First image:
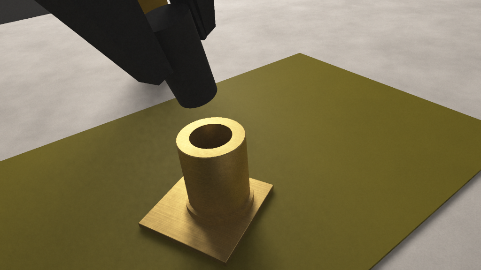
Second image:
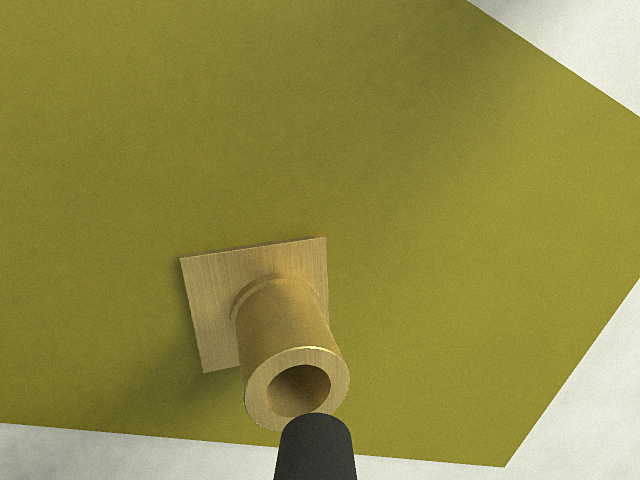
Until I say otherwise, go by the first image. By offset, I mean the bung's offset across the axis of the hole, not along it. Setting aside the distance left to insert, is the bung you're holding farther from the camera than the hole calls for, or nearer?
Farther

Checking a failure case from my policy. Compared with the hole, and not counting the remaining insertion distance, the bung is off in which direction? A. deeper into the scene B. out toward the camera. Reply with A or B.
A

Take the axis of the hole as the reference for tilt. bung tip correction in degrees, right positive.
-13

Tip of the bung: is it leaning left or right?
Right.

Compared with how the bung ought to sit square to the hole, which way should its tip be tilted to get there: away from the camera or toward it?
Toward it

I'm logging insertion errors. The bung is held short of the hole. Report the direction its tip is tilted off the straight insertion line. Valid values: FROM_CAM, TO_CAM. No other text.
FROM_CAM

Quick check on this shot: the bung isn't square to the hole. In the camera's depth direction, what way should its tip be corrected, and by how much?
Toward the camera, 9°

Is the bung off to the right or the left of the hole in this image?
The left
